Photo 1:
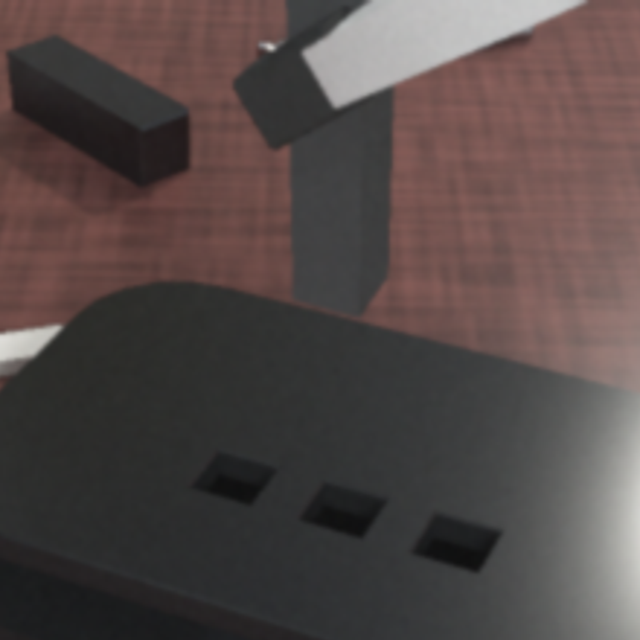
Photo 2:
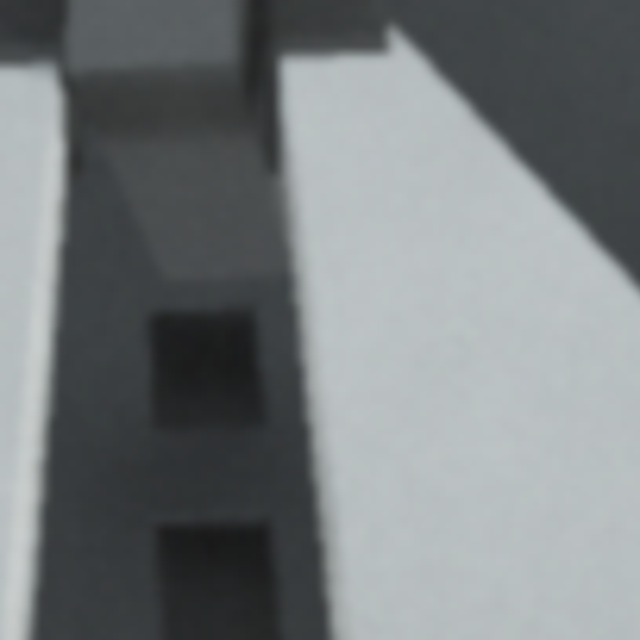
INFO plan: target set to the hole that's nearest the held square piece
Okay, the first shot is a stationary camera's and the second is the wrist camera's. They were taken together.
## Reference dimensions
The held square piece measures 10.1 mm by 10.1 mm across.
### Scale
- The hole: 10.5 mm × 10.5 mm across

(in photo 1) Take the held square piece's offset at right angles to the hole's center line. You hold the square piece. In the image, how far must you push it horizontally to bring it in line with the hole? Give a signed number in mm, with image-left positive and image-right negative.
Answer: -2 mm

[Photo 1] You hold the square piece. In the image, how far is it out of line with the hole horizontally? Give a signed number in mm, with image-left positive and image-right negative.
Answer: +2 mm

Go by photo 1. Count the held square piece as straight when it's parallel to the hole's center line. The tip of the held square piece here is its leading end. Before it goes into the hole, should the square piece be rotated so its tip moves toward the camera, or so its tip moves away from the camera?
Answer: It should be rotated so its tip moves toward the camera.

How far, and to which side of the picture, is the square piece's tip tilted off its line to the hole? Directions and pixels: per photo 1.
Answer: 1.9° to the right

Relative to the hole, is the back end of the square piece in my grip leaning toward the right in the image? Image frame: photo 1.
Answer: No

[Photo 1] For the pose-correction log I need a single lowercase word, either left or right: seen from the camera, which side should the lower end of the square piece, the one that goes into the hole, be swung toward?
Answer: left

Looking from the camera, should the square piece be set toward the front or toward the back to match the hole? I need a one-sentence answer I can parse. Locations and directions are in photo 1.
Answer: It should be set toward the front.

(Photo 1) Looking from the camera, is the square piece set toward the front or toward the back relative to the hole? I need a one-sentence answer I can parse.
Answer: It is set toward the back.

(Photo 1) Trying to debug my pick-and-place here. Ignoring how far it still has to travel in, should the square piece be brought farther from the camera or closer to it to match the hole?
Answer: Closer
